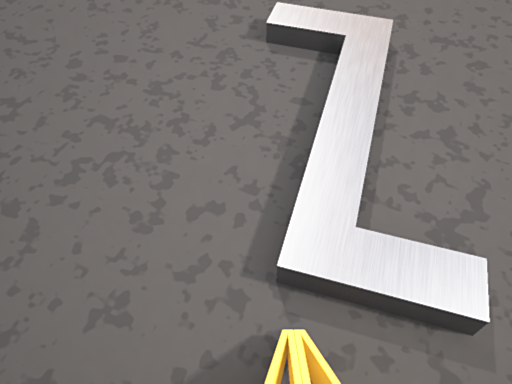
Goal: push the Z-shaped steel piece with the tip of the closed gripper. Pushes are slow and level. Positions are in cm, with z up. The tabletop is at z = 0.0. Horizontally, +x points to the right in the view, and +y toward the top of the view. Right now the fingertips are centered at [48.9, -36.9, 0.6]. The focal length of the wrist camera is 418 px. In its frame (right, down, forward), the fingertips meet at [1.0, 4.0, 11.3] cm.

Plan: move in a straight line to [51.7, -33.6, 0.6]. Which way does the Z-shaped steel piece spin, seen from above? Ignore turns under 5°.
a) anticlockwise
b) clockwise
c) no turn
a
